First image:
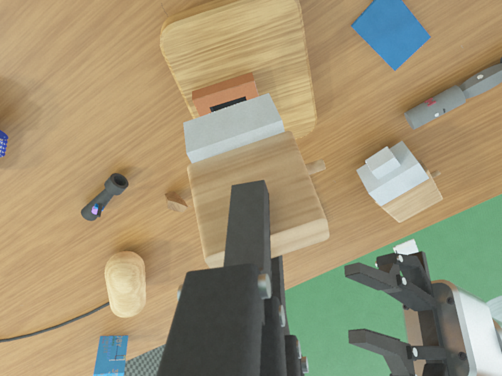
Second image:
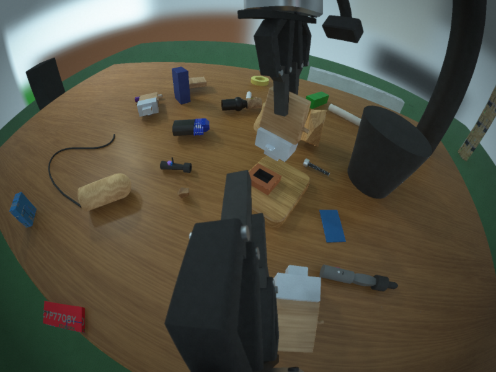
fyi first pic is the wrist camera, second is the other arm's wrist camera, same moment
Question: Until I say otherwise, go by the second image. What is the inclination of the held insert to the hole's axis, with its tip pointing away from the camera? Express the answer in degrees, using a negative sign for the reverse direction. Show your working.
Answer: If it were straight, the held insert would be seen about 51° from end-on
It's seen about 49° from end-on
Its tail end leans 51 - 49 = 2° closer to the camera, so its tip points farther from the camera
Final answer: 2

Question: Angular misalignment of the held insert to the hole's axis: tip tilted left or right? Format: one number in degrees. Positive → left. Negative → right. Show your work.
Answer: Tip at (273, 154)
50 mm back along its center line: (284, 116)
If it were straight, that would be at (281, 115)
The difference has a component of 3.0 px right
At about 1.06 px/mm, that's 3.0 / 1.06 = 2.8 mm
Its tail end leans asin(2.8 / 50) = 3° that way, so its tip points left
Final answer: 3

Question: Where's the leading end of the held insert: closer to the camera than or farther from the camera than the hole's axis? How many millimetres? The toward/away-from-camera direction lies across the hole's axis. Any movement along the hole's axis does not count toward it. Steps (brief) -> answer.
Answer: The second image: tip at (273, 154), hole at (263, 175)
The first image: tip at (230, 117), hole at (231, 113)
Let g be the gap along the axis, d the offset away from the second image's camera, and s the offset to the right in the second image
s ≈ 6.4 mm
In the second image it looks 24.6 mm out along the axis: 0.7 g + 0.71 d - 0.01 s = 24.6
In the first image it looks 2.0 mm out along the axis: 0.54 g - 0.71 d - 0.46 s = 2.0
Solving: g = 23.9 mm, d = 11.2 mm
Final answer: 11.2 mm farther

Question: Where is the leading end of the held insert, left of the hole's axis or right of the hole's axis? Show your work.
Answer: Tip at (273, 154), hole at (263, 175)
Gap along the axis ≈ 23.8 mm
Pushed straight in, it lands at (270, 170)
Its miss has a component of 5.5 px right
Scale that way ≈ 0.86 px/mm
Offset = 5.5 / 0.86 = 6.4 mm
Final answer: right

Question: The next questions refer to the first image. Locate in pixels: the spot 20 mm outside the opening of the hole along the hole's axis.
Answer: (235, 135)

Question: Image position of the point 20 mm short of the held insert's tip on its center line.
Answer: (238, 143)

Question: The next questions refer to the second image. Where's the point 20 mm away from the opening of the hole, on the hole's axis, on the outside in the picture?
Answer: (265, 162)

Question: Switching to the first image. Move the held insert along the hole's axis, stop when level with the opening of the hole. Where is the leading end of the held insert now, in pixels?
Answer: (226, 91)

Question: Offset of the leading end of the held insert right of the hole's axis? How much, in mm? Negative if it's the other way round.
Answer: -0.8
